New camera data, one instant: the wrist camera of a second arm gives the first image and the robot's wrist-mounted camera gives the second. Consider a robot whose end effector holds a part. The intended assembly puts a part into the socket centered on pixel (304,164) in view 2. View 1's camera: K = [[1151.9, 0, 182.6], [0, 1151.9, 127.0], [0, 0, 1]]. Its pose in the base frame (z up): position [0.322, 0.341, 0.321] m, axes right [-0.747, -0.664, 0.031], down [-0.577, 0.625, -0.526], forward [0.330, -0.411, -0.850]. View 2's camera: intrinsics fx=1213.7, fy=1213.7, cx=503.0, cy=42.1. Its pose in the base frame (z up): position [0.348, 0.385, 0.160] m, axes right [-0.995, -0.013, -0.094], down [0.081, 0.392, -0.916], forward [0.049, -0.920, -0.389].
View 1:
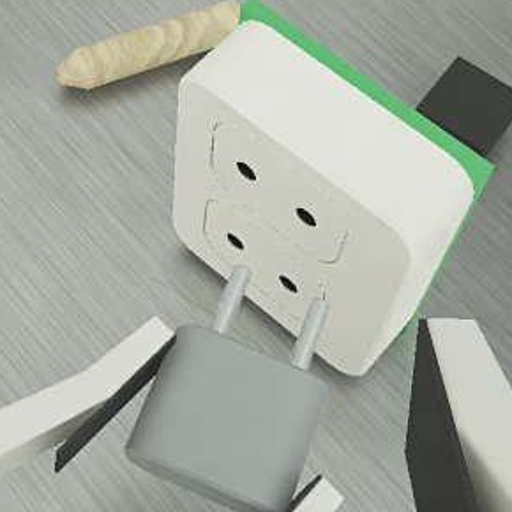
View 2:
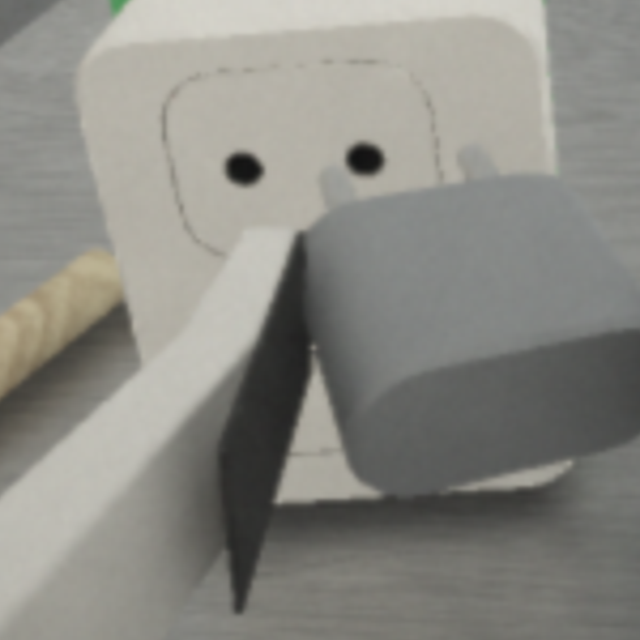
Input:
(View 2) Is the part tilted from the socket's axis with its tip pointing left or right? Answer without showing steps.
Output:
Left
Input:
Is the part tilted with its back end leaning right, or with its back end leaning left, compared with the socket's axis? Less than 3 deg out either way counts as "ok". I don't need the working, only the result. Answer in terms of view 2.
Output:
Right
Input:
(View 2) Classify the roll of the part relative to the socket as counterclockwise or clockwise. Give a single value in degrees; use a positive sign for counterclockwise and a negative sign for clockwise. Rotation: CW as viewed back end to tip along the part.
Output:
-6
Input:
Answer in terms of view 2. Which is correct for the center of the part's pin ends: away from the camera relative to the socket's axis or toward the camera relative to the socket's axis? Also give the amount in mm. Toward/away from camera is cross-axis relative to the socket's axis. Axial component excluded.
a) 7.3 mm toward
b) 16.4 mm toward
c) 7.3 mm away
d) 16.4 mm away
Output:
b
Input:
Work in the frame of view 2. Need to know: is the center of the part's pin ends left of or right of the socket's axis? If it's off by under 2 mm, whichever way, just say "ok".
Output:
Right
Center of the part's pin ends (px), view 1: (282, 284)
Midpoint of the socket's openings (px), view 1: (275, 194)
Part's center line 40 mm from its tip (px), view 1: (216, 451)
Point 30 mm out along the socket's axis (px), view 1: (195, 276)
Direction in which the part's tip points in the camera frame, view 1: [0.38, -0.82, 0.42]
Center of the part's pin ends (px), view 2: (402, 166)
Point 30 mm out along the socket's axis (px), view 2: (266, 274)
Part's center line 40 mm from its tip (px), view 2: (496, 358)
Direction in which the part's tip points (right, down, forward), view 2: [-0.32, -0.42, 0.85]
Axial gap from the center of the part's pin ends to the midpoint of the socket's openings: 22.0 mm
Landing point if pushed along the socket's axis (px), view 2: (415, 95)
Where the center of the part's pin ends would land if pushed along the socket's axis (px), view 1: (341, 220)
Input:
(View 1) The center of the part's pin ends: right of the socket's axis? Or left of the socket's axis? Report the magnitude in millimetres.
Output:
Right, 15.8 mm
